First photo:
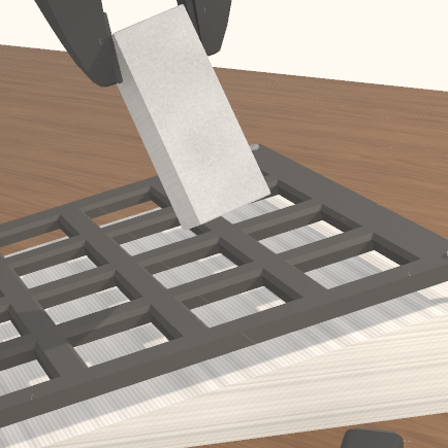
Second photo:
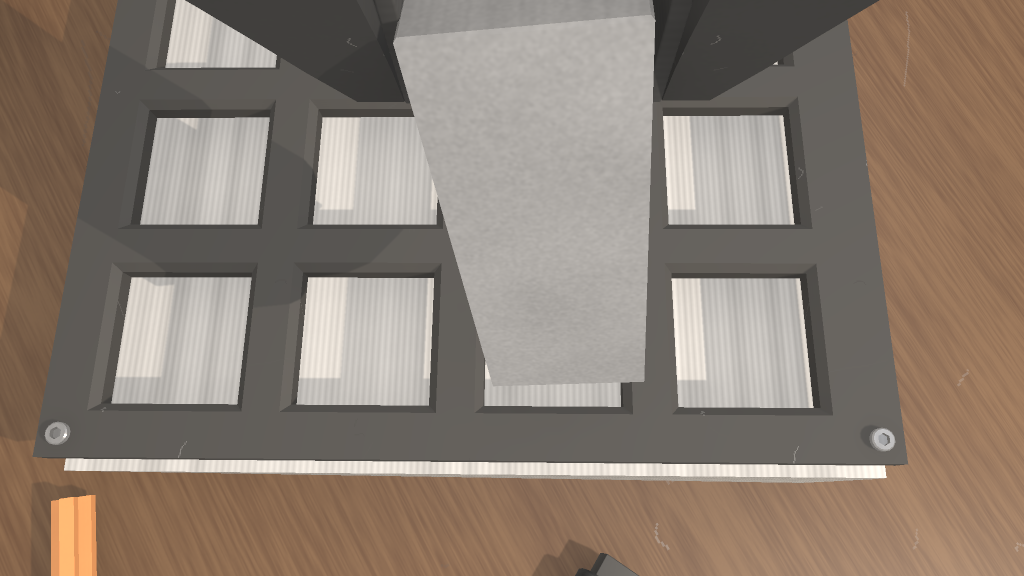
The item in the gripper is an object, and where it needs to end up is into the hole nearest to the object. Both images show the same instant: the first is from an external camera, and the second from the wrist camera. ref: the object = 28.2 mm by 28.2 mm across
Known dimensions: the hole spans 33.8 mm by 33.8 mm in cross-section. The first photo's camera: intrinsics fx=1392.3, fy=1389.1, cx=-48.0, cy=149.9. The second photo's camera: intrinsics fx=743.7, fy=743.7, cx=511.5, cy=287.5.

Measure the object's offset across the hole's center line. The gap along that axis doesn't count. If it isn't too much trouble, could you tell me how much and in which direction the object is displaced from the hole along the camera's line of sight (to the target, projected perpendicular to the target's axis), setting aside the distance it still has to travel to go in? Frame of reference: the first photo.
4.5 mm toward the camera
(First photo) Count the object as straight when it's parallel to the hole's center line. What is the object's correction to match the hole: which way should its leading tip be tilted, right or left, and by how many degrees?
Left, 12 degrees
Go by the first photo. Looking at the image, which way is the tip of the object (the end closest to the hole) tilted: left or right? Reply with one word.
right
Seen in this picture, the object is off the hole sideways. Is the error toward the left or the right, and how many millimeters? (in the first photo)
Toward the right, 3.3 mm
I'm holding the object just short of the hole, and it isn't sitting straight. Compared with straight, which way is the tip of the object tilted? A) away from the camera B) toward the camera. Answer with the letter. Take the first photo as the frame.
B
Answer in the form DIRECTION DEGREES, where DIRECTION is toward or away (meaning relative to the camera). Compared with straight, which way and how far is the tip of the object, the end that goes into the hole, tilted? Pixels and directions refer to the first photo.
toward 18
